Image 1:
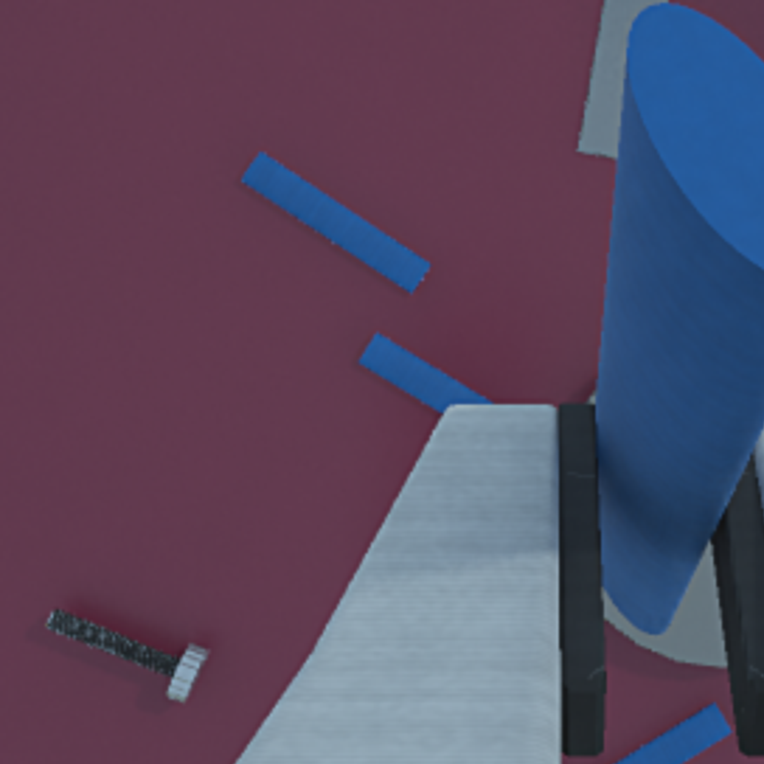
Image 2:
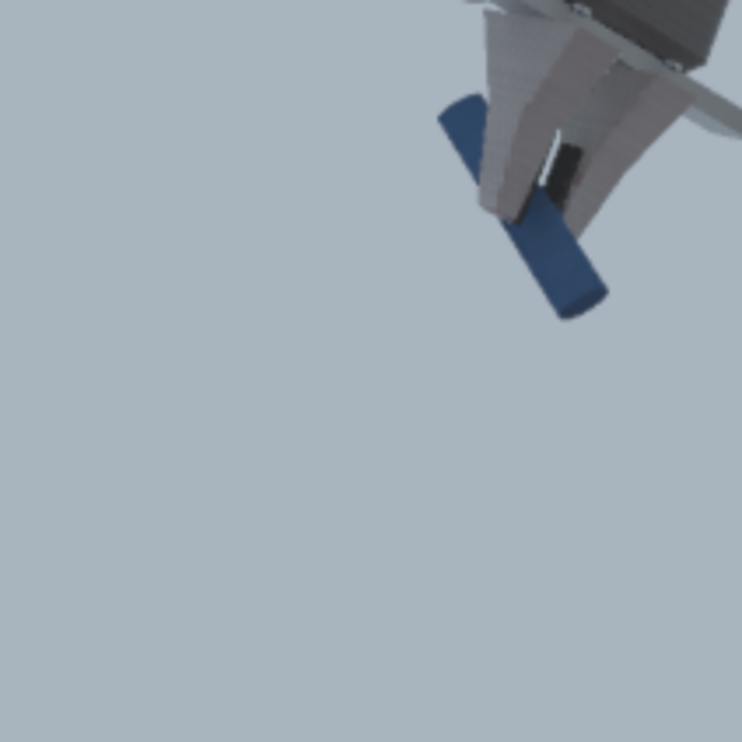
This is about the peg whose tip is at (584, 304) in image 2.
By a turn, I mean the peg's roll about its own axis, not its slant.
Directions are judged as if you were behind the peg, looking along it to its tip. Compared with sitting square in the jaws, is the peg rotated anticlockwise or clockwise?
Anticlockwise
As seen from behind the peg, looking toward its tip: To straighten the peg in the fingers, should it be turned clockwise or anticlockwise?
Clockwise
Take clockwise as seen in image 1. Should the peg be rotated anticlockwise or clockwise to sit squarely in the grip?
Clockwise
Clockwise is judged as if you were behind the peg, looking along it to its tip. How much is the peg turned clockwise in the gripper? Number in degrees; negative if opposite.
-26
